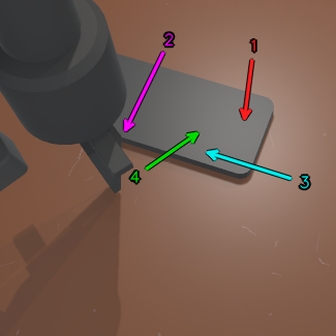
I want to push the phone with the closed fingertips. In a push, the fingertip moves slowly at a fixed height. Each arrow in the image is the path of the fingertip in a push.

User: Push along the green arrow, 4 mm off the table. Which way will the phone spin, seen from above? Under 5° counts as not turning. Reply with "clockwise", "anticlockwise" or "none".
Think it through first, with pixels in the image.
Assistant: The push goes from (146, 168) to (196, 133).
In the image, it goes mostly right.
The center of mass is at (174, 113).
The push's line passes below the center of mass.
Pushing right, below the center of mass, turns it counterclockwise.
Answer: anticlockwise
